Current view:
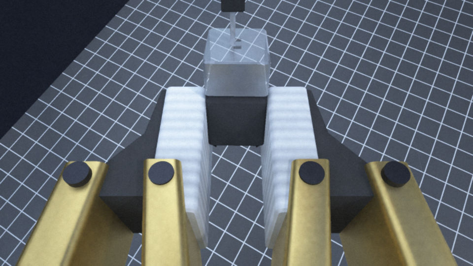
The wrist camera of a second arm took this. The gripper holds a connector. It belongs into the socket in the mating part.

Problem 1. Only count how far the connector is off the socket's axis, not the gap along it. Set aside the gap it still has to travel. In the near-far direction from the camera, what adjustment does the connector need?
Move it farther from the camera.

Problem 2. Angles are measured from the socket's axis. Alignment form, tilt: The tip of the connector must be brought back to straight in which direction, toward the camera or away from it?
The tip must be brought back 8.7° away from the camera.

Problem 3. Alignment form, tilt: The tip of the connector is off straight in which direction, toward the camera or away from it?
The tip is off straight by 8.7° toward the camera.

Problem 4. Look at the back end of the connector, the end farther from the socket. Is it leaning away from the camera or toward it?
Away

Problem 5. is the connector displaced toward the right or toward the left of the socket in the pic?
toward the left

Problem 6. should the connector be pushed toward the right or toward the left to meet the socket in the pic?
toward the right
